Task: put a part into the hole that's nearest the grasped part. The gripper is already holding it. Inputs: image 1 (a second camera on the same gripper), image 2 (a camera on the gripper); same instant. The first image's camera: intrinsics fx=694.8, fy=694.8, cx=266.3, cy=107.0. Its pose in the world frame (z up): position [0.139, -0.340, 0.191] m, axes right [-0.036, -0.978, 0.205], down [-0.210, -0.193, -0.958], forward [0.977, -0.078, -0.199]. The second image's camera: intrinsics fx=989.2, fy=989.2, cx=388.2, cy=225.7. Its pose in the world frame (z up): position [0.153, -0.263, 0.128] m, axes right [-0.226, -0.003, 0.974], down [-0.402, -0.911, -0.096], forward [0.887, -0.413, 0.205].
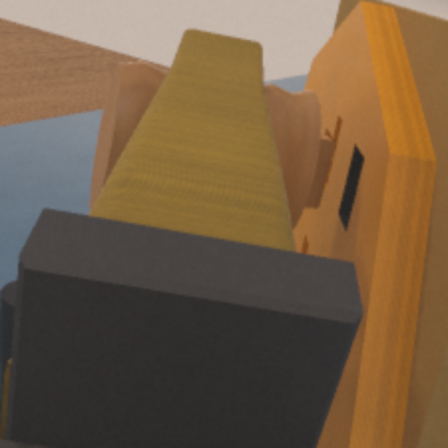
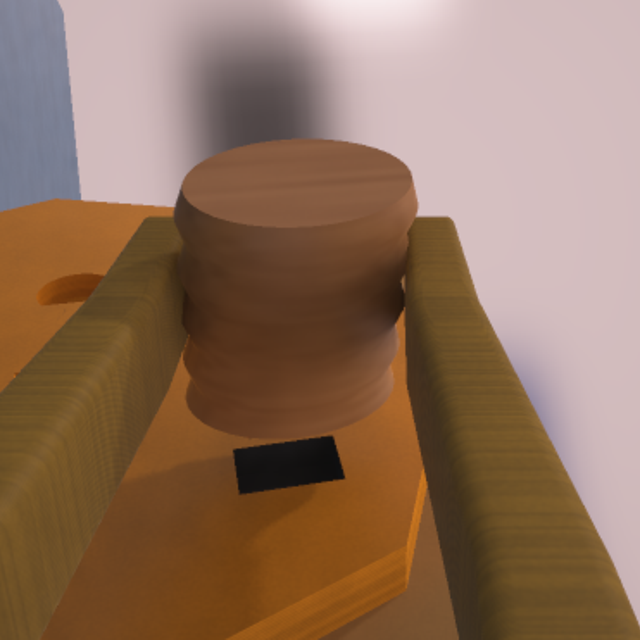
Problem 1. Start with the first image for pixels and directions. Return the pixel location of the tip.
[318, 167]
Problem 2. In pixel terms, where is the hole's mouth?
[350, 187]
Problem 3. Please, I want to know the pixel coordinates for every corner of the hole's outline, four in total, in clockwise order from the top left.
[354, 143], [364, 158], [346, 233], [337, 213]
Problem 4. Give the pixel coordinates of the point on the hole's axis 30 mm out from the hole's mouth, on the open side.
[229, 164]
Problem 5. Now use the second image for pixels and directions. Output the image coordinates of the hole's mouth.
[288, 463]
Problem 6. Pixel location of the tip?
[290, 409]
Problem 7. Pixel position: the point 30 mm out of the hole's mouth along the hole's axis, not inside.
[280, 322]
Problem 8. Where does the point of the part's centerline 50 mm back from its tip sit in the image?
[298, 198]
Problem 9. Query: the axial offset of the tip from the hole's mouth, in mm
8 mm
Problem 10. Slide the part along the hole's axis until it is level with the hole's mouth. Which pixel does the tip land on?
[292, 442]
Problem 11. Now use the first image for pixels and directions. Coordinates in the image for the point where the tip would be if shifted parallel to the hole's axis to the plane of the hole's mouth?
[348, 173]
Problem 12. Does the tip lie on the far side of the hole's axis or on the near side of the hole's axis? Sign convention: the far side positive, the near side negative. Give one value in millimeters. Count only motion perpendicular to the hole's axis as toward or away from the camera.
5
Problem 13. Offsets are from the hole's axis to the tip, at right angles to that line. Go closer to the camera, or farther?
Closer.
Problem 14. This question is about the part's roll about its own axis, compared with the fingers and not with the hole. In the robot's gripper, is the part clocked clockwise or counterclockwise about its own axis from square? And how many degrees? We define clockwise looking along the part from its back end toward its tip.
counterclockwise, 13.2 degrees
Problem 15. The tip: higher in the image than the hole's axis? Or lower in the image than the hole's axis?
higher
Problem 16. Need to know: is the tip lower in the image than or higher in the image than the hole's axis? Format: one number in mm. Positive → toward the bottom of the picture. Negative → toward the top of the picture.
-3
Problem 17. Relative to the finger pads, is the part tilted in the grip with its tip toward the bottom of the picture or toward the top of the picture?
down
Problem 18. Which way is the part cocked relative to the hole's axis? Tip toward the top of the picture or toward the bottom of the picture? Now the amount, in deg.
up, 2.8 degrees
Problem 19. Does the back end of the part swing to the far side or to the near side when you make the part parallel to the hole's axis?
far side
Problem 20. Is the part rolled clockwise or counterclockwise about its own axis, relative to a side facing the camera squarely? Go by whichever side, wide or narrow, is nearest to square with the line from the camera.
clockwise
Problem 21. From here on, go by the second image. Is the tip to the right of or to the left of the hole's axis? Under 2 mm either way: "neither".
neither
